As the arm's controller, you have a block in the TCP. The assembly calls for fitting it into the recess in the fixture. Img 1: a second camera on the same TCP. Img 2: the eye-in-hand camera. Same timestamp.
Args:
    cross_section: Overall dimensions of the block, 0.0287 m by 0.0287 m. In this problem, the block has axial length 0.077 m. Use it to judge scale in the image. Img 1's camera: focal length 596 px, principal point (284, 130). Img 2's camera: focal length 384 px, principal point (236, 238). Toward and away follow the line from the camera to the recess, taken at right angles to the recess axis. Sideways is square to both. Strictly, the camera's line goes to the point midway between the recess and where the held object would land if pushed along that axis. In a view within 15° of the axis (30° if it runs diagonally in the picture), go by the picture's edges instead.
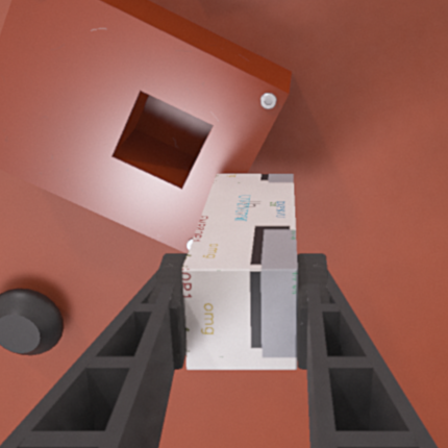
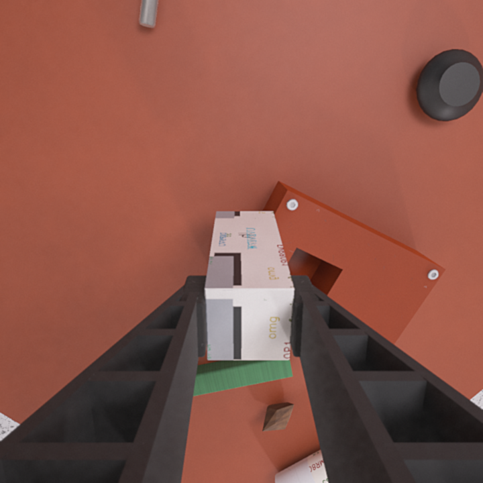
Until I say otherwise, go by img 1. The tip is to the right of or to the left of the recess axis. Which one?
right

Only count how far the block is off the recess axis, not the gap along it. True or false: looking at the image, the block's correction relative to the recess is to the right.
False

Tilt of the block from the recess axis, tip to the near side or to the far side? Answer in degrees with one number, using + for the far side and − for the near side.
6

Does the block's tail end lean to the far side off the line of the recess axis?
no

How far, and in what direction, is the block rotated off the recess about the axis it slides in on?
27 degrees counterclockwise

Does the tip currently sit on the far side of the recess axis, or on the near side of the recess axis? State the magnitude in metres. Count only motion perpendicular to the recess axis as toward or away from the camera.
0.0115 m to the far side

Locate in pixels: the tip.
(255, 209)

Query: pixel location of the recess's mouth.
(161, 141)

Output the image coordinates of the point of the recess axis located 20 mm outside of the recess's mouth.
(147, 162)

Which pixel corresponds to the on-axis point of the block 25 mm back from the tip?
(251, 236)

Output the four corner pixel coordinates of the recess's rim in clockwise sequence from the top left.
(139, 90), (213, 125), (182, 189), (111, 156)

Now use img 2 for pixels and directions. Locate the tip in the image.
(244, 237)

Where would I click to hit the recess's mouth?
(306, 281)

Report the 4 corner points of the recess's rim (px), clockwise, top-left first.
(296, 247), (343, 269), (316, 313), (270, 292)

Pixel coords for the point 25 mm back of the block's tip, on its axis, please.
(245, 258)

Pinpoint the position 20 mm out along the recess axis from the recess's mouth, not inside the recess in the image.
(315, 297)

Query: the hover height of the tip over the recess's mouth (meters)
0.0022

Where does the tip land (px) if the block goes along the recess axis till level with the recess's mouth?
(244, 235)

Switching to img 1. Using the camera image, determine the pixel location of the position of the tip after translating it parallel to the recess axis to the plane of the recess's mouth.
(255, 207)
